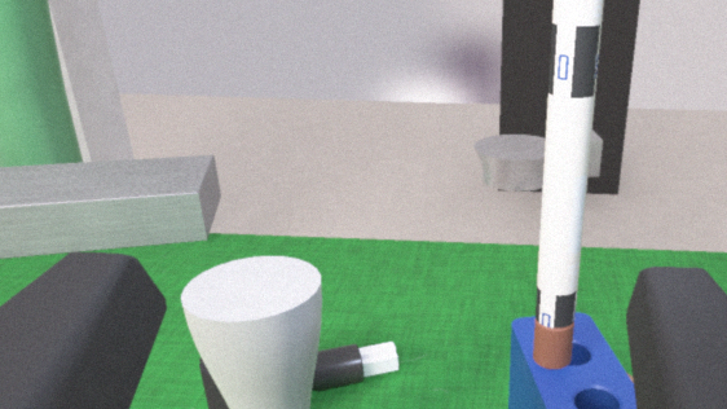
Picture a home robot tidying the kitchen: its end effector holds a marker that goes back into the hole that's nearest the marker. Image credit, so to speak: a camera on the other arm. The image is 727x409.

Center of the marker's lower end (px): (551, 360)
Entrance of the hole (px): (570, 352)
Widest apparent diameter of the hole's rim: 41 px
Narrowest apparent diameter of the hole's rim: 23 px
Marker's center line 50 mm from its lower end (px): (563, 202)
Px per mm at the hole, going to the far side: 1.9
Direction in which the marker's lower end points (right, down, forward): [-0.02, 0.91, 0.42]
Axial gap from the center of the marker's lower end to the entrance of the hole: 0.1 mm
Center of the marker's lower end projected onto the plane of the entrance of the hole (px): (551, 360)
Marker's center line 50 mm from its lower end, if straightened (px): (563, 202)

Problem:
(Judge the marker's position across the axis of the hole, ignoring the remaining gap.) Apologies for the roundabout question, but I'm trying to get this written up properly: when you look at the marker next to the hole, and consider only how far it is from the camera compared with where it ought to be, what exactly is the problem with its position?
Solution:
It's too close to the camera

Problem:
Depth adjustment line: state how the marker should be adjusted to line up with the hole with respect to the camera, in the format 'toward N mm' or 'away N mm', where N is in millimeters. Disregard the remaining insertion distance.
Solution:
away 5.3 mm

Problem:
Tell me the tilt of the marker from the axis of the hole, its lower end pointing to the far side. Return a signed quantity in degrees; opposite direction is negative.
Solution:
0
